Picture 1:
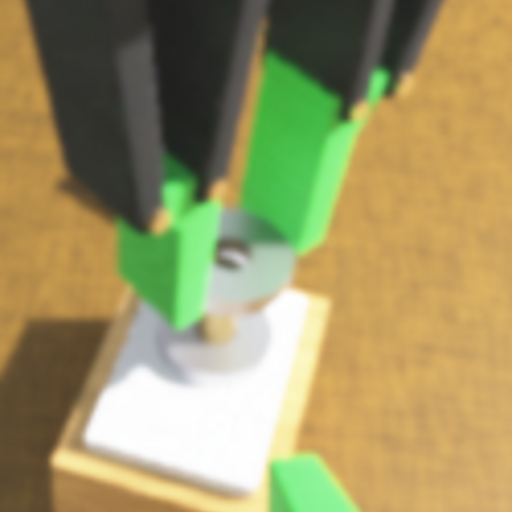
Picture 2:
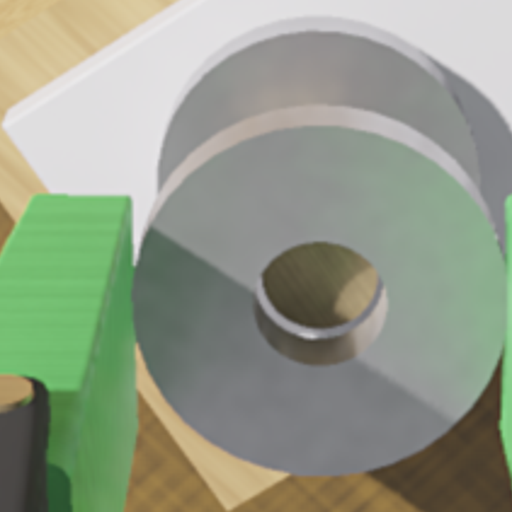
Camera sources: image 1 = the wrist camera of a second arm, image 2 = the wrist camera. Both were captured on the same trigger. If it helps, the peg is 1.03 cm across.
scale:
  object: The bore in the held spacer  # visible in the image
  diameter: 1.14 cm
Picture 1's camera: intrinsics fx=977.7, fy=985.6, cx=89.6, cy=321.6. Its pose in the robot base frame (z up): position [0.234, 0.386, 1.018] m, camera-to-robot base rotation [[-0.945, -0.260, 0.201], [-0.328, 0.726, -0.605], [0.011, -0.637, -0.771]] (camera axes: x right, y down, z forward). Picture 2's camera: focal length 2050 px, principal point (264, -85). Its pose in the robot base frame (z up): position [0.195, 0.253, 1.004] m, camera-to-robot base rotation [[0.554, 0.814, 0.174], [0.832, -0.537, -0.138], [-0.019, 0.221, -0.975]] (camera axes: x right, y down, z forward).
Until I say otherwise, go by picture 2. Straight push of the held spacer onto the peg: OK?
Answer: Yes. It's lined up and straight, so guide it straight on.
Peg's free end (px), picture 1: (225, 271)
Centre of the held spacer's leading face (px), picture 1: (227, 268)
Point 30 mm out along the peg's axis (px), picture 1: (240, 183)
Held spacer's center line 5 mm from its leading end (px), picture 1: (229, 255)
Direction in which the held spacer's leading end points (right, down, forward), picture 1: [-0.01, 0.64, 0.77]
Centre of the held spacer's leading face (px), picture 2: (319, 278)
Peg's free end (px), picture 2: (319, 275)
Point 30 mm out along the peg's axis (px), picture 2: (322, 434)
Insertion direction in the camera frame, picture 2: [0.02, -0.22, 0.98]
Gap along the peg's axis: 1.3 mm
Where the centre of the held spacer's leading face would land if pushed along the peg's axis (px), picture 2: (319, 272)
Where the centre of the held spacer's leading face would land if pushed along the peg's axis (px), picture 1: (226, 272)
